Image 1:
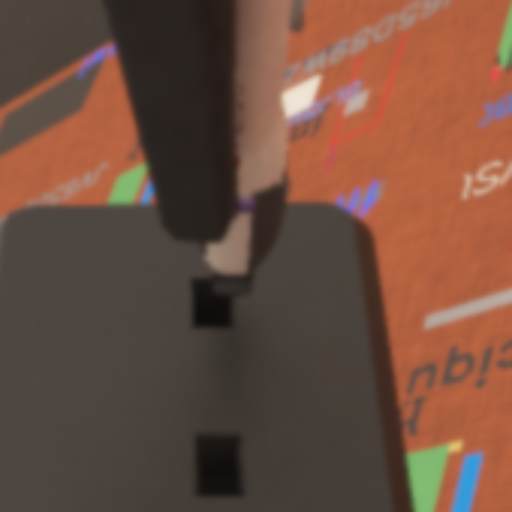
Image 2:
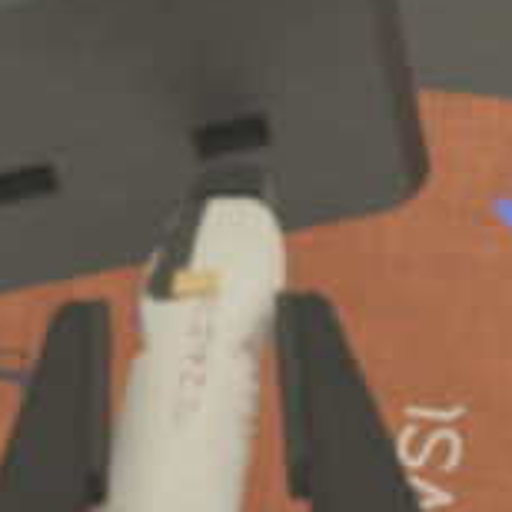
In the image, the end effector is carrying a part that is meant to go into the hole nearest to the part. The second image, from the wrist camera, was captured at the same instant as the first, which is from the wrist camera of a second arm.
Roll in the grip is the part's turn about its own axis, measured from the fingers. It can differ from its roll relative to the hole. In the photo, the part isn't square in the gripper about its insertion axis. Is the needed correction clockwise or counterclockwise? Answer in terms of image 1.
Clockwise
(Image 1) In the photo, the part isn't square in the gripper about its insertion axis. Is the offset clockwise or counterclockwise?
Counterclockwise
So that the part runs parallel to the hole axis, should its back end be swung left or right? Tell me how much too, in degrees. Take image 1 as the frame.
1° left
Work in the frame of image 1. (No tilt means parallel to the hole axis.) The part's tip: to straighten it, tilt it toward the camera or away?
Toward, by 13°.
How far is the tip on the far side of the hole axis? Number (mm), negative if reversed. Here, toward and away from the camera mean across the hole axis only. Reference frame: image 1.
+0.2
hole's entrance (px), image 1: (213, 302)
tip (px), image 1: (232, 276)
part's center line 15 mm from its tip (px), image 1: (239, 154)
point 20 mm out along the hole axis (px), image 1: (215, 99)
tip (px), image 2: (238, 173)
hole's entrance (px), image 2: (231, 138)
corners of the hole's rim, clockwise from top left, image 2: (189, 131), (263, 115), (272, 144), (199, 160)
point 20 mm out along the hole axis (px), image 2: (246, 314)
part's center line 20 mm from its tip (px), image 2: (198, 361)
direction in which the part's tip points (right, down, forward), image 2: [0.18, -0.79, 0.58]
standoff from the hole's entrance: 2.8 mm
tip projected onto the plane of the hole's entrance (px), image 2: (236, 151)
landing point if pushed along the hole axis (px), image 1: (232, 301)
